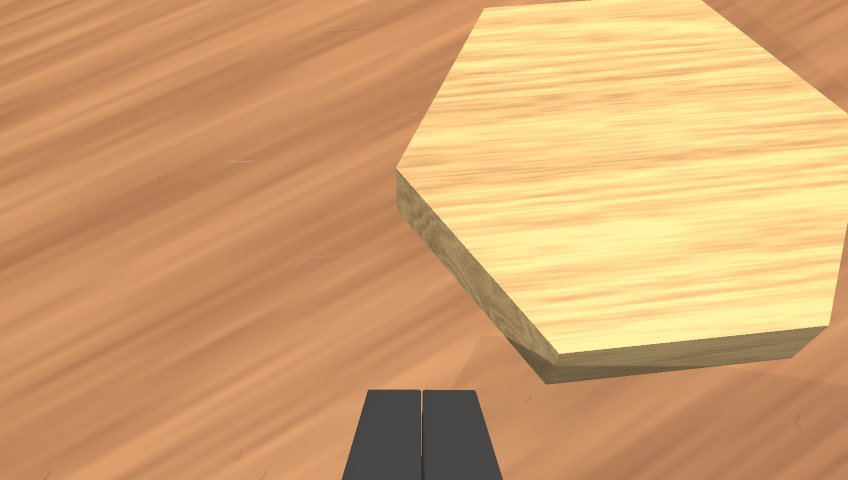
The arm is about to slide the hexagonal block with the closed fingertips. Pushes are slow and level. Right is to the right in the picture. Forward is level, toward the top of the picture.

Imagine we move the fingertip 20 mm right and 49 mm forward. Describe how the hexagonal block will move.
It slides, and turns clockwise by about 10° (seen from above).
